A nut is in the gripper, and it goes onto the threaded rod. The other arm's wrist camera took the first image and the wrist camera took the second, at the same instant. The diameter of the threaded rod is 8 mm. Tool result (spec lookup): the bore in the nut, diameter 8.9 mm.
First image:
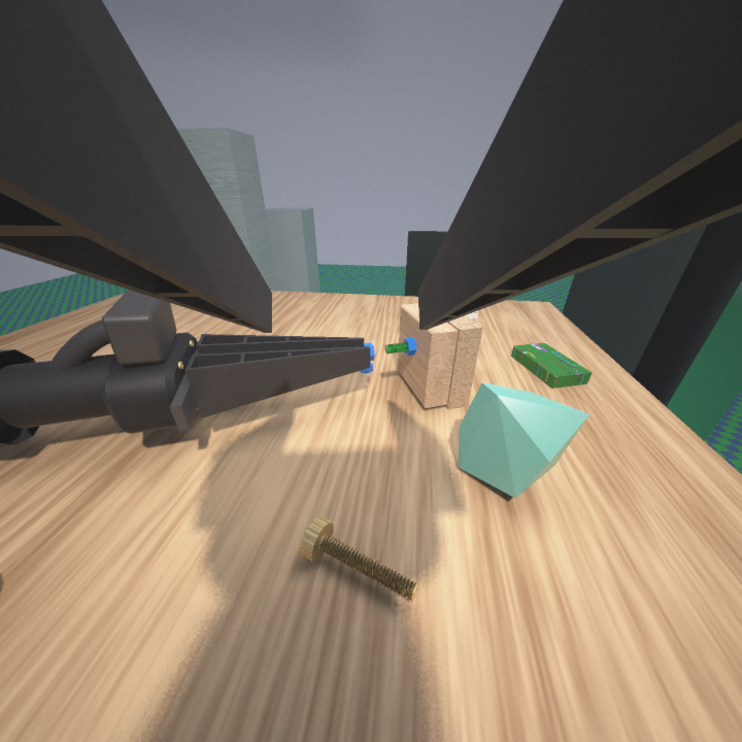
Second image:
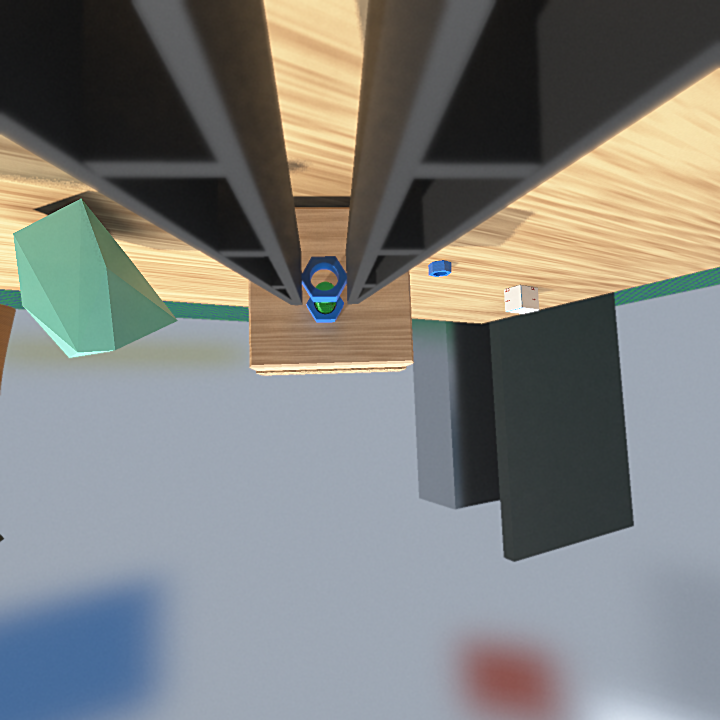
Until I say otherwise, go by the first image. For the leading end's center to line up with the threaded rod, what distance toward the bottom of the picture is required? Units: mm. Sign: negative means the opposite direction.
-0.2
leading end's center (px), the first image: [372, 351]
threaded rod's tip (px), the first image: [386, 349]
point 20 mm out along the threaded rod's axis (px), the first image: [362, 352]
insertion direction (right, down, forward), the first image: [0.96, -0.14, 0.23]
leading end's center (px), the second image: [324, 282]
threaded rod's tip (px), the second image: [325, 292]
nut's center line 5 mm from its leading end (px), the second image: [324, 278]
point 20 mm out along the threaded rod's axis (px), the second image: [325, 275]
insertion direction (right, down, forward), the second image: [-0.07, 0.08, 0.99]
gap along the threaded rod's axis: 11.7 mm
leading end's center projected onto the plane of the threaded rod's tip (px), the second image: [324, 291]
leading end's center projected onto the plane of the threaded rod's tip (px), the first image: [386, 349]
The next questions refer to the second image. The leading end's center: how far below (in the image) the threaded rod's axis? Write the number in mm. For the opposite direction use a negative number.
-0.1
